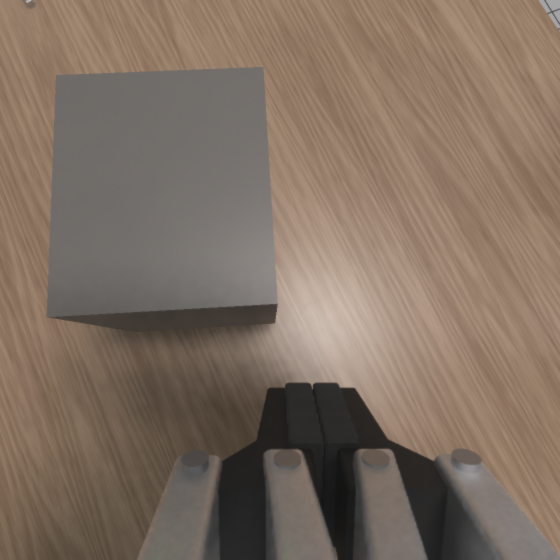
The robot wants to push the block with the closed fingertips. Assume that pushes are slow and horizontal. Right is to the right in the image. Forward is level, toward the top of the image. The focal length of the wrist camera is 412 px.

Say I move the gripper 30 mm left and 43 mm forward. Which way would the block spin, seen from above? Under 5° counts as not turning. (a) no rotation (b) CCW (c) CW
a

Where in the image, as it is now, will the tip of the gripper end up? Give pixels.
(196, 254)
